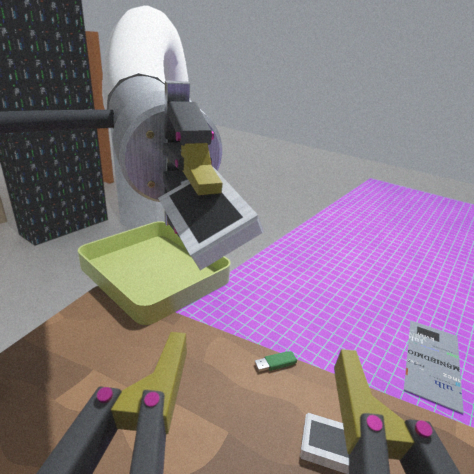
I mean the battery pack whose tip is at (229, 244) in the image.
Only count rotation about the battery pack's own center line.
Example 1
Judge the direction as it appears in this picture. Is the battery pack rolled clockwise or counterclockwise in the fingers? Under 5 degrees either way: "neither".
counterclockwise
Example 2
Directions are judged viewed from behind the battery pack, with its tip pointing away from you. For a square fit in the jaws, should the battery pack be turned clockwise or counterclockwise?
counterclockwise
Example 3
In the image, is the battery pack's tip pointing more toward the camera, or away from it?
toward
